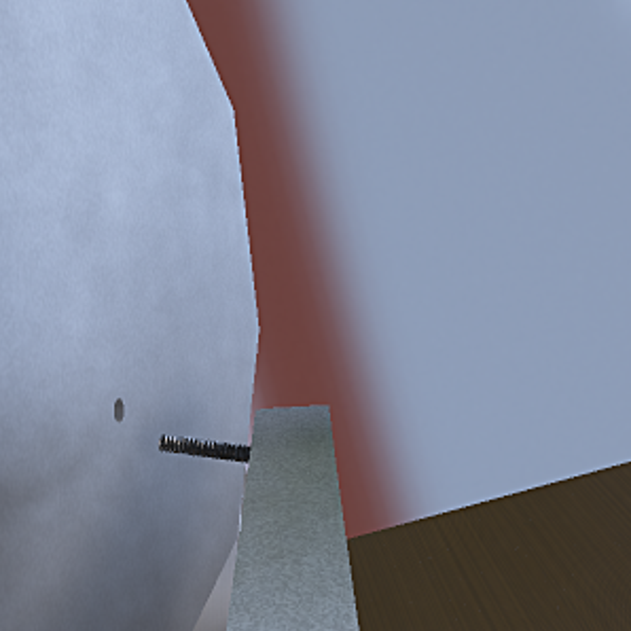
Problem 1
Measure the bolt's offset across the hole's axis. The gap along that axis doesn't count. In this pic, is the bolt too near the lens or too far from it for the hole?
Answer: Too far

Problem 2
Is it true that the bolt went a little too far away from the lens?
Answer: Yes

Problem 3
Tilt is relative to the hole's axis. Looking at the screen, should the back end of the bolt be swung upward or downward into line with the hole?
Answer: upward

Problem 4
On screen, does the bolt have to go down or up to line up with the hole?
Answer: Up

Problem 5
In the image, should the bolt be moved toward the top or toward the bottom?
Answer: Top
